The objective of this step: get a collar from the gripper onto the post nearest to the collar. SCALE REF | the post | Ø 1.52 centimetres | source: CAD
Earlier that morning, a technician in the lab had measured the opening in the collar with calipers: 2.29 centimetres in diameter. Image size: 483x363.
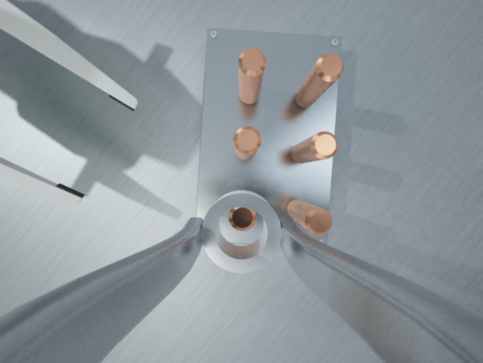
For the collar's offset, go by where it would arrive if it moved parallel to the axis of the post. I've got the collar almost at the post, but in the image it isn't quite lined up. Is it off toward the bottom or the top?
bottom
